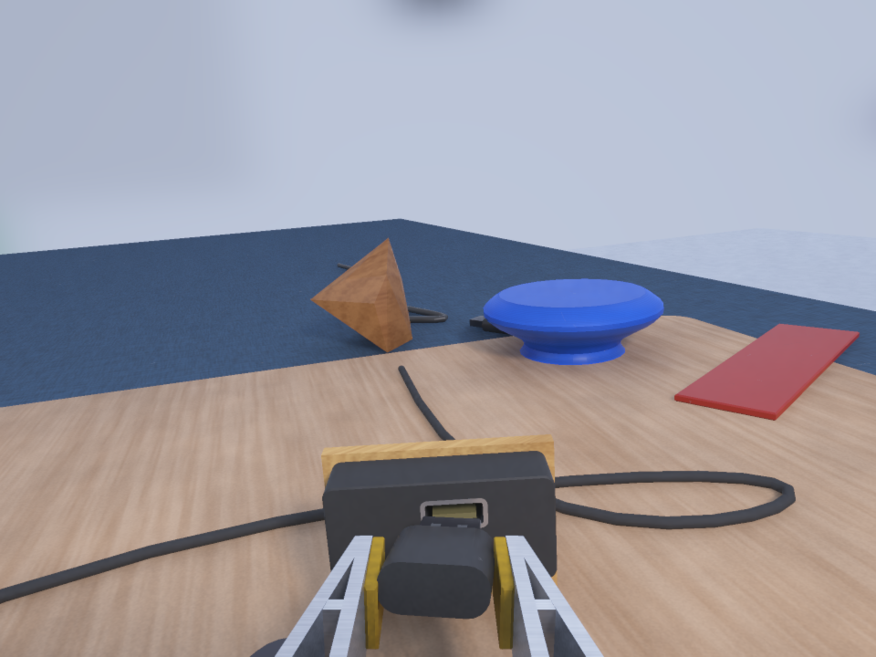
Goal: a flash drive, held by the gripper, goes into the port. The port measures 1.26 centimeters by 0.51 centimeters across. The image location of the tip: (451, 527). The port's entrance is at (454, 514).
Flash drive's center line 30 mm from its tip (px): (433, 587)
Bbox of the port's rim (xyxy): [424, 502, 483, 526]
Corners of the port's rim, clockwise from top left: (424, 505), (482, 502), (483, 523), (426, 526)
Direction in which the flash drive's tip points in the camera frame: [0.11, -0.02, 0.99]
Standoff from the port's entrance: 6.6 mm
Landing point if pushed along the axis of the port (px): (451, 511)
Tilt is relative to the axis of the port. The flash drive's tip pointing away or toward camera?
away
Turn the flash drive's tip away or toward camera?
toward
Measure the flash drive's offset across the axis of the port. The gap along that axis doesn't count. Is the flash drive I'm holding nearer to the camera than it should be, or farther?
It's nearer than it should be.
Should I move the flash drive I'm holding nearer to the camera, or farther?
I should move it farther.
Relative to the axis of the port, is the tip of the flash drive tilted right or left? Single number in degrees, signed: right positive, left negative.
6
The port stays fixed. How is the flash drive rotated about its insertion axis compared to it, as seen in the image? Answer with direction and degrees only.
clockwise 4 degrees
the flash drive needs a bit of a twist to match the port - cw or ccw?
ccw
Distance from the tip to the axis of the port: 1.0 mm
